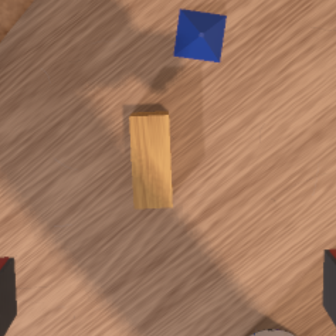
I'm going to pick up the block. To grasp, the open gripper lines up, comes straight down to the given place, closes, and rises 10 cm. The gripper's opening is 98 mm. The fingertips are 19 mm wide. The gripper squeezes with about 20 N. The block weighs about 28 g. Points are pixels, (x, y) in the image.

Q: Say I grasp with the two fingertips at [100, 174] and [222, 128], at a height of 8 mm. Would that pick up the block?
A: Yes.
